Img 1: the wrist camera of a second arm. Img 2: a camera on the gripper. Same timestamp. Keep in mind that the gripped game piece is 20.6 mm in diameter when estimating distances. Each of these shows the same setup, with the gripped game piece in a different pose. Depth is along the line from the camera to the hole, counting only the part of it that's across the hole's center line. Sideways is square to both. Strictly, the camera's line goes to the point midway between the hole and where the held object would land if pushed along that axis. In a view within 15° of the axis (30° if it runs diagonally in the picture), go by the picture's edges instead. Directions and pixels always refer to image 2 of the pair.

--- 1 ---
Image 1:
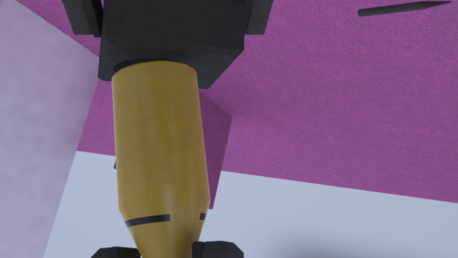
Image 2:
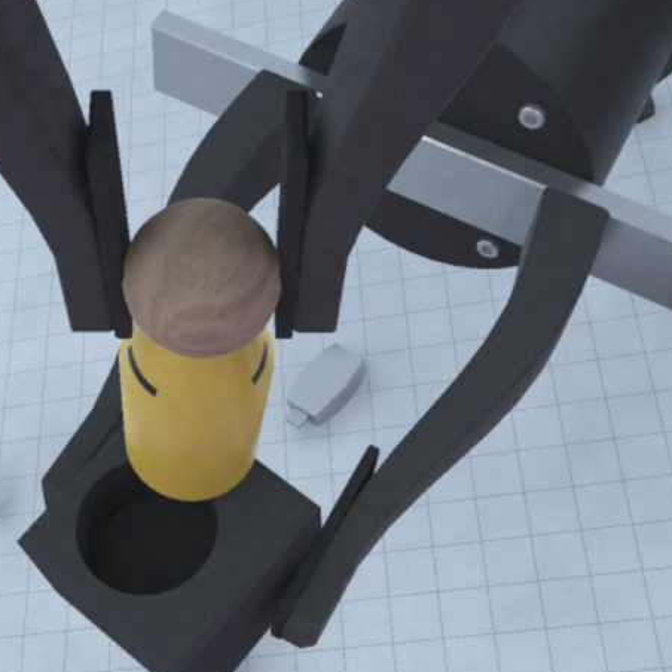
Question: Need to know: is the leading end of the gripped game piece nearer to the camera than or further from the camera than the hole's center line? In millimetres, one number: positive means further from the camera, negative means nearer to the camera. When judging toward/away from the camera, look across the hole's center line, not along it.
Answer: +8.9
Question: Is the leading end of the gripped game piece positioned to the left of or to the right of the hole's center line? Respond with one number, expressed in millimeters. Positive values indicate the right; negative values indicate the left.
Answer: +11.1
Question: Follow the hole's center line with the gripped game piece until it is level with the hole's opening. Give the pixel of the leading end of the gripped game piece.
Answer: (195, 451)
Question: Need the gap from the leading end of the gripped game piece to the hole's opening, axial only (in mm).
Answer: 5.5

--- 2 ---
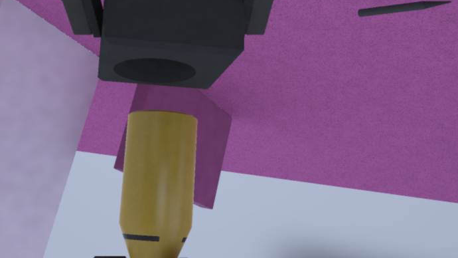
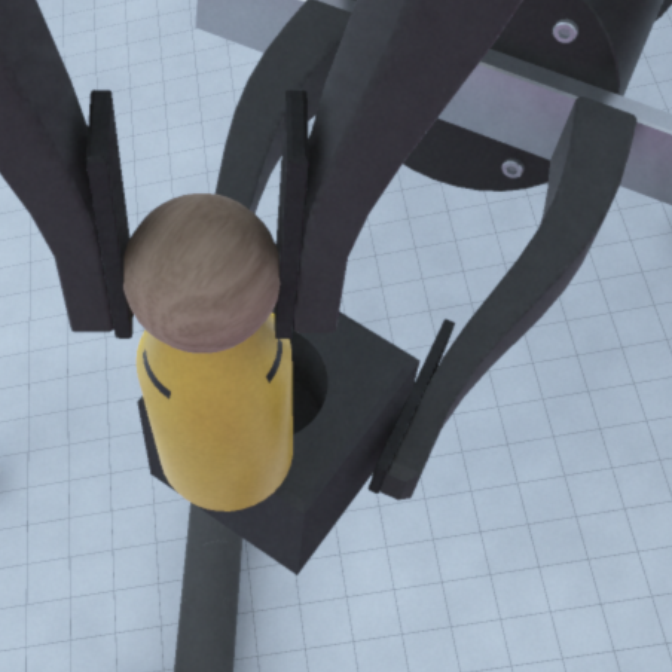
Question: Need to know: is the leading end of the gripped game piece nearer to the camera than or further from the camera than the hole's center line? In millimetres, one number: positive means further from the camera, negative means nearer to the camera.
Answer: -16.3
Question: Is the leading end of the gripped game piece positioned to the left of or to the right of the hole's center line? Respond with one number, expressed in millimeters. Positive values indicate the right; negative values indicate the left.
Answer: -5.6
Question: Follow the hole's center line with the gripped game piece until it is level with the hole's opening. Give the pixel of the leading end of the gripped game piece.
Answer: (227, 471)
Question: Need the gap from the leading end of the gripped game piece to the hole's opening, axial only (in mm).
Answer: 8.6

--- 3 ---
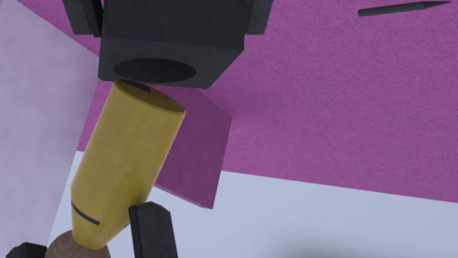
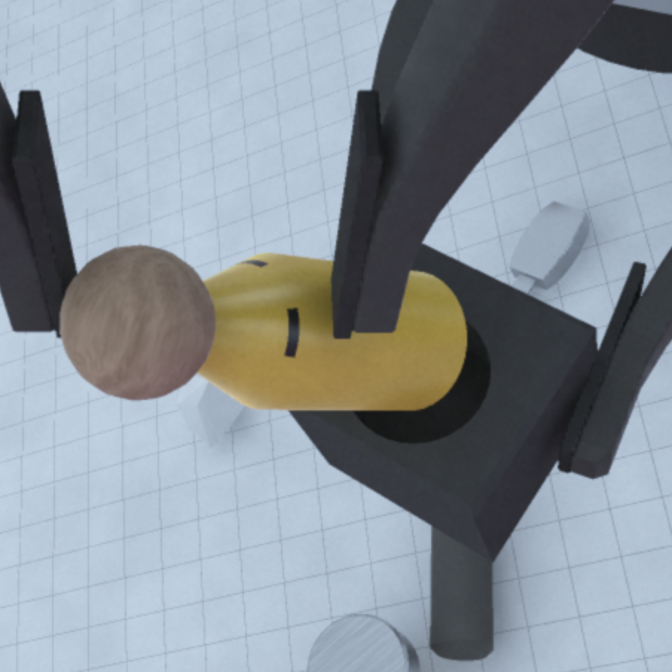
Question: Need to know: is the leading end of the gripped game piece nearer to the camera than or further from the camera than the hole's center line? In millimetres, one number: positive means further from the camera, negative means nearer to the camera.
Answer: +2.1
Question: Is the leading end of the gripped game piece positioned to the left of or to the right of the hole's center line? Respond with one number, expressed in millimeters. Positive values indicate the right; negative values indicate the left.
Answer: +1.2
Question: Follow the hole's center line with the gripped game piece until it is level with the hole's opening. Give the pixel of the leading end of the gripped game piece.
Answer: (418, 358)
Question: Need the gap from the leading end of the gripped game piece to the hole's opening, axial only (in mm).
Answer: 7.3

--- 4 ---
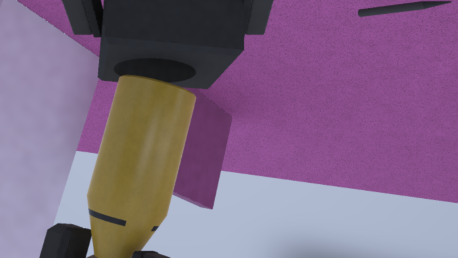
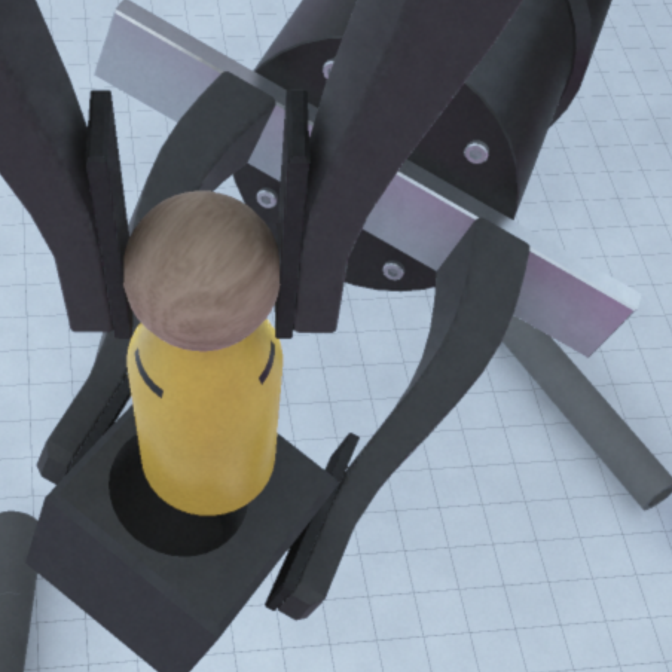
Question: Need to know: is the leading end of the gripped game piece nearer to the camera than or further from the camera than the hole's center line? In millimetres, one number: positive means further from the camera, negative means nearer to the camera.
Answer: +4.9
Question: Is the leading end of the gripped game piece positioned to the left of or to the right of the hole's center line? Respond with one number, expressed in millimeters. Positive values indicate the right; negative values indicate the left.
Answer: +1.3
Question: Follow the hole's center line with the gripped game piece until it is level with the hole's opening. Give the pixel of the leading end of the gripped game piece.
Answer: (200, 468)
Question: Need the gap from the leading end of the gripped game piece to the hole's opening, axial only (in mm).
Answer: 5.5

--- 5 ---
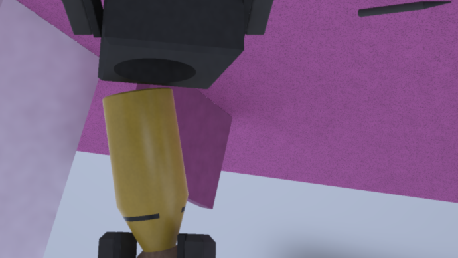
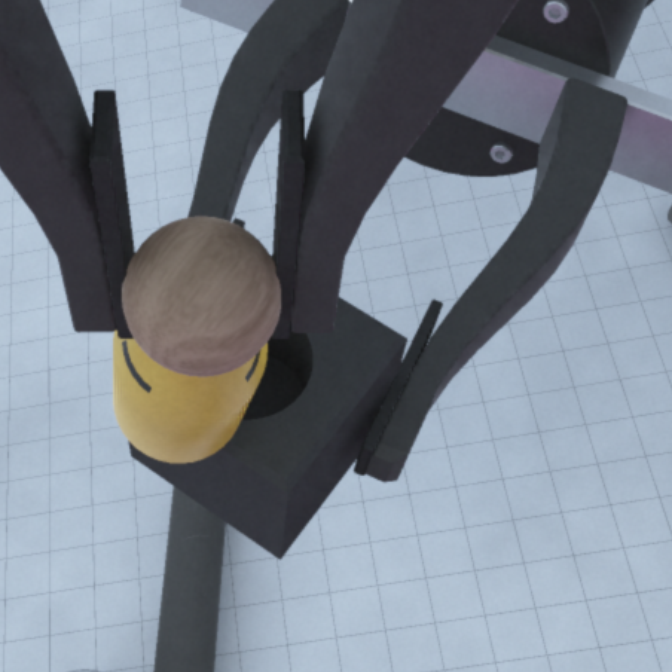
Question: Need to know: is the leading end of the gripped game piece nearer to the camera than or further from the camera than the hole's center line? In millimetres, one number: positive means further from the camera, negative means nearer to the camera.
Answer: -8.7
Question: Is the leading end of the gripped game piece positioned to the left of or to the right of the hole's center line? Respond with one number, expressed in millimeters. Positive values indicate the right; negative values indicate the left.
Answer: -10.7
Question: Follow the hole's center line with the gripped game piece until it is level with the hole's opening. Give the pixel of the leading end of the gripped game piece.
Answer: (179, 407)
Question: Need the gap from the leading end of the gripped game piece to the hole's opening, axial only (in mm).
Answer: 2.9
